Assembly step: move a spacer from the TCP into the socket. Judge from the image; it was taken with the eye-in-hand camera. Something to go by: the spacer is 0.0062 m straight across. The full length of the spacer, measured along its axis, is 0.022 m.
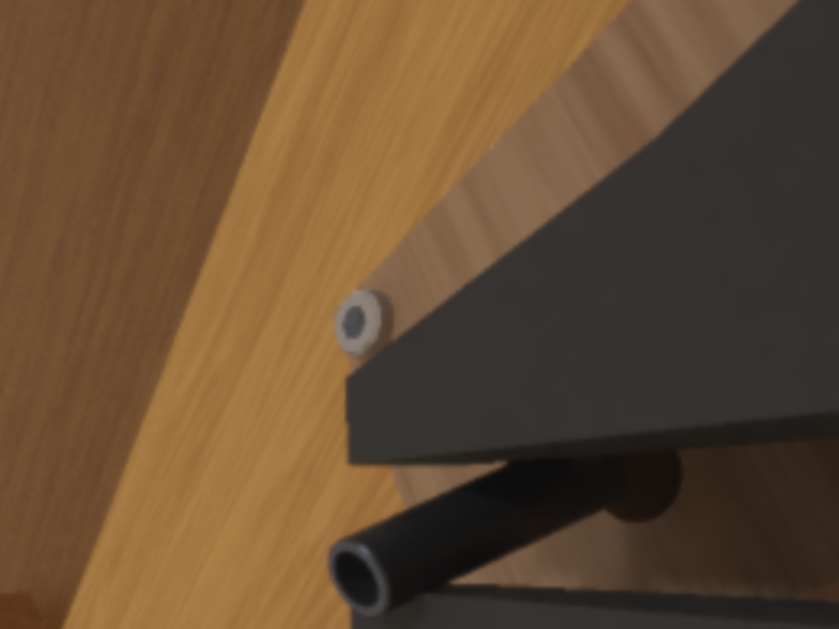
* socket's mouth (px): (634, 475)
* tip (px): (588, 471)
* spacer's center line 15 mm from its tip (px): (434, 542)
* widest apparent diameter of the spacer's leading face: 84 px
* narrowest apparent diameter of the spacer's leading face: 63 px
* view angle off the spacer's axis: 46.0°
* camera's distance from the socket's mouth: 10.1 cm
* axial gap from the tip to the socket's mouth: 2.9 mm
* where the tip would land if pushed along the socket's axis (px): (618, 471)

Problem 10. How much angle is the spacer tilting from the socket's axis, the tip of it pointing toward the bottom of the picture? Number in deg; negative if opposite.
-20.7

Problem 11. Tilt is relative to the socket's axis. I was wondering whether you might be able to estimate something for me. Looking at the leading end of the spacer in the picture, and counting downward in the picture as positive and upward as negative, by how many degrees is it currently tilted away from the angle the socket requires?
-20.7°

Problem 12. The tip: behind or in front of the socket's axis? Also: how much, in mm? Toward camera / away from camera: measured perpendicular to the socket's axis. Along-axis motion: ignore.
1.4 mm behind

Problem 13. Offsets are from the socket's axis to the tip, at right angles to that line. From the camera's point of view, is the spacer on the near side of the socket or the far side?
The far side.
